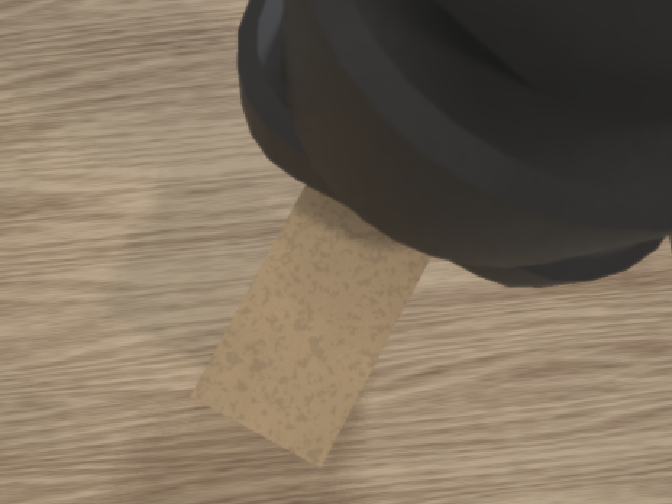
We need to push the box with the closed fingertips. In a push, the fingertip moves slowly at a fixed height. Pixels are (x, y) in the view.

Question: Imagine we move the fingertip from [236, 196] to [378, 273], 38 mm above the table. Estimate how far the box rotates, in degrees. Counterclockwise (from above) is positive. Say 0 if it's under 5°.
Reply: -56
